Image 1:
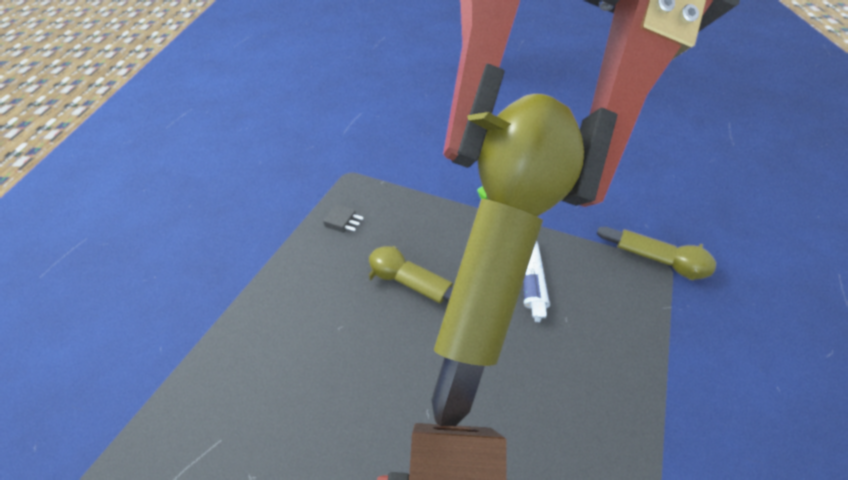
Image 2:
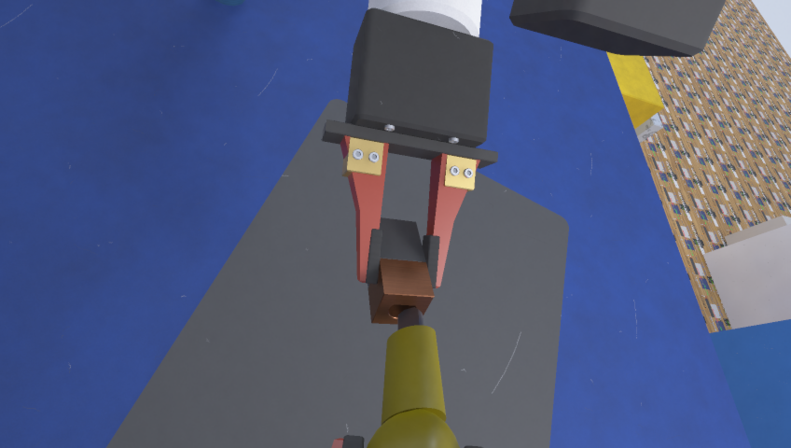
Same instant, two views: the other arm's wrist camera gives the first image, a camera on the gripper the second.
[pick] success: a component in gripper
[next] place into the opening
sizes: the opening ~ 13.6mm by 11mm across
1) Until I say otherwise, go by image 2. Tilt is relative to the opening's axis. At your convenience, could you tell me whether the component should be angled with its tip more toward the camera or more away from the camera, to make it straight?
Toward
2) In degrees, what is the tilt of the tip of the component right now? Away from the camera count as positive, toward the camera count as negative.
+25°
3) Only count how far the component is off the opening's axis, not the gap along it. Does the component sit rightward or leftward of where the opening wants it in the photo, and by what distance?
Rightward, 3.8 mm
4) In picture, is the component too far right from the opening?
Yes
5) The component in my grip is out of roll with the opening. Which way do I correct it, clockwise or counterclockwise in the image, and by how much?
Clockwise, by 33°.
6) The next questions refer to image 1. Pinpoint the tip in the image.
[445, 422]
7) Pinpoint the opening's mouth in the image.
[455, 429]
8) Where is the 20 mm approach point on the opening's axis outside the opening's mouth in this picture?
[457, 359]
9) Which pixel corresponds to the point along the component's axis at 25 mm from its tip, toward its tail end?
[470, 342]
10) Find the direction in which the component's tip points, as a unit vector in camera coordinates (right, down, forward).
[-0.30, 0.95, 0.04]
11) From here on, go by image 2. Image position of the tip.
[410, 311]
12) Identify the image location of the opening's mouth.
[402, 310]
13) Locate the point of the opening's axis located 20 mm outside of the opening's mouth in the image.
[408, 348]
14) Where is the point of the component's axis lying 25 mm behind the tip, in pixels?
[411, 344]
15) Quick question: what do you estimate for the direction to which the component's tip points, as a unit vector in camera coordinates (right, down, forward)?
[0.02, -0.34, 0.94]
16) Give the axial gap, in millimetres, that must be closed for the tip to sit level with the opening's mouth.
1.8 mm
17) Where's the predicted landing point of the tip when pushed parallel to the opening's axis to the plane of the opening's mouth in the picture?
[409, 308]
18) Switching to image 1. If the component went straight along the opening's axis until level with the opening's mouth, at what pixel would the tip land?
[444, 429]
